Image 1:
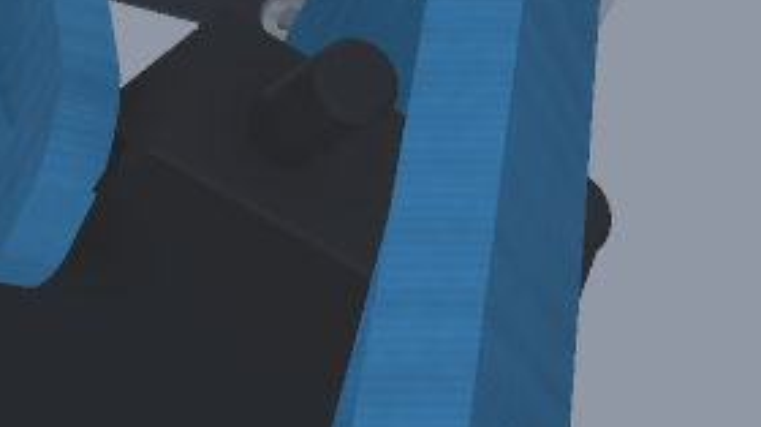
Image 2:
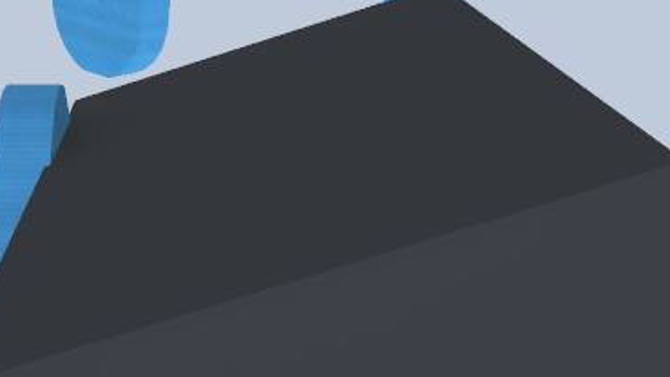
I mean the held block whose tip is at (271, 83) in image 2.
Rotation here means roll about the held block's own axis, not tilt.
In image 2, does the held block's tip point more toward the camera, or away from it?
away

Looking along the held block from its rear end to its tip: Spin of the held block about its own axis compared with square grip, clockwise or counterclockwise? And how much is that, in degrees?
counterclockwise, 18 degrees
